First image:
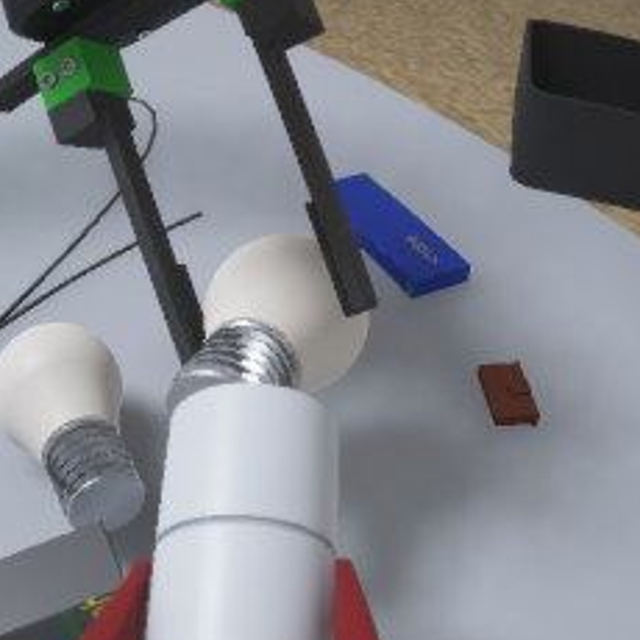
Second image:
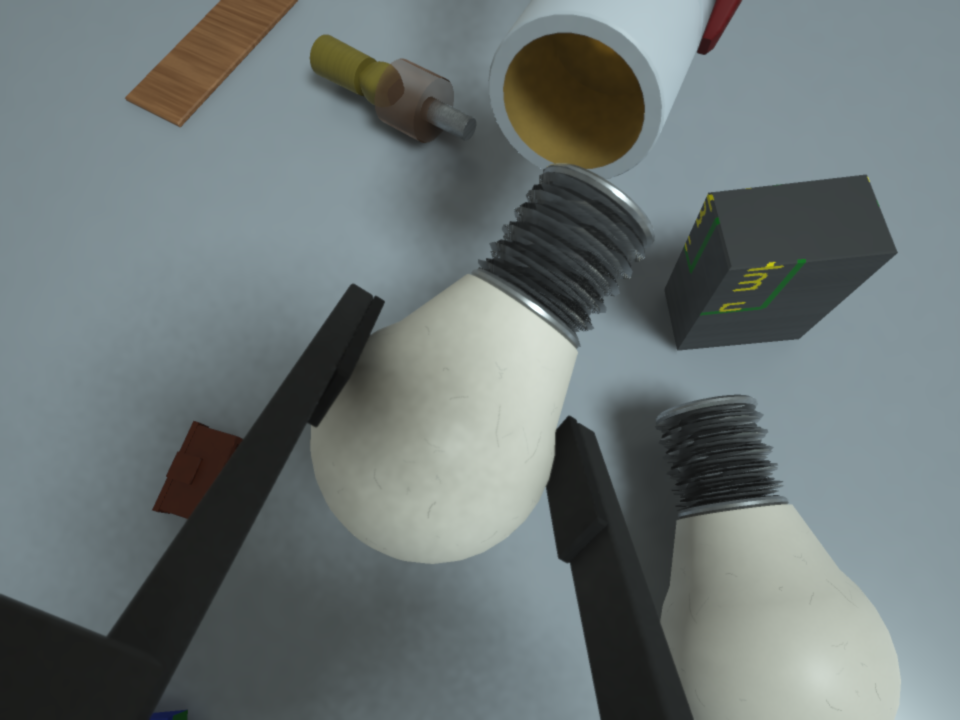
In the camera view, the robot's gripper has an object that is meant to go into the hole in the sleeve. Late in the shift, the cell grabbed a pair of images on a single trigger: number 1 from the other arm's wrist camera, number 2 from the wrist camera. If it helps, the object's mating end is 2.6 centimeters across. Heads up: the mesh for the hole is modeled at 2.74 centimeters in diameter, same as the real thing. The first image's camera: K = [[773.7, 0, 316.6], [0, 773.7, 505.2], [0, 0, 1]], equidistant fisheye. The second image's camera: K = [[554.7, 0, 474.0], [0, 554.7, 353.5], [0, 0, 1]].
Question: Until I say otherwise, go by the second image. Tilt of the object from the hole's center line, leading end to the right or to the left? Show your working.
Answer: Leading end at (600, 203)
50 mm back along its center line: (449, 415)
If it were straight, that would be at (496, 424)
The difference has a component of 41.2 px to the left
At about 5.81 px/mm, that's 41.2 / 5.81 = 7.1 mm
Its back end leans asin(7.1 / 50) = 8° that way, so its leading end points to the right
=> Right

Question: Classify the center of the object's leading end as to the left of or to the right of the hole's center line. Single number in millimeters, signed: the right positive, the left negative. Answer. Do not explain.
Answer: +13.3

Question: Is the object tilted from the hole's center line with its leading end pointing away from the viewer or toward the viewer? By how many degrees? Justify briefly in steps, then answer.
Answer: If it were straight, the object would be seen about 45° from end-on
It's seen about 71° from end-on
Its back end leans 71 - 45 = 26° away from the viewer, so its leading end points toward the viewer
=> Toward, 26°

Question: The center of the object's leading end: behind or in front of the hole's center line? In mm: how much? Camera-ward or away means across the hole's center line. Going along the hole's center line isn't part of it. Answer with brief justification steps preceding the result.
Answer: The second image: leading end at (600, 203), hole at (570, 107)
The first image: leading end at (213, 420), hole at (254, 429)
Let g be the gap along the axis, d the offset away from the second image's camera, and s the offset to the right in the second image
s ≈ 13.3 mm
In the second image it looks 11.6 mm out along the axis: 0.62 g + 0.78 d - 0.07 s = 11.6
In the first image it looks 1.3 mm out along the axis: 0.86 g - 0.48 d - 0.18 s = 1.3
Solving: g = 9.2 mm, d = 8.8 mm
=> Behind, 8.8 mm

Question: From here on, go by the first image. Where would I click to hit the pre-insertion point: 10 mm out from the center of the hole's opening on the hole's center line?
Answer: (257, 388)

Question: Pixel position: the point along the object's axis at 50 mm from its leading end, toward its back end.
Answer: (281, 322)

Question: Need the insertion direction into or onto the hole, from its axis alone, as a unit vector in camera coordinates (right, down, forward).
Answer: [-0.02, 0.90, -0.43]

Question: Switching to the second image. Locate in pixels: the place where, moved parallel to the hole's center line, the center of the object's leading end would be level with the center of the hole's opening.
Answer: (614, 172)

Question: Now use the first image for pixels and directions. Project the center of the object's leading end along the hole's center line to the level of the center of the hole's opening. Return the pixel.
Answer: (209, 456)

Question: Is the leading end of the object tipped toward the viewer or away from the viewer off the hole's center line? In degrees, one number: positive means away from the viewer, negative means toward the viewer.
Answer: -22
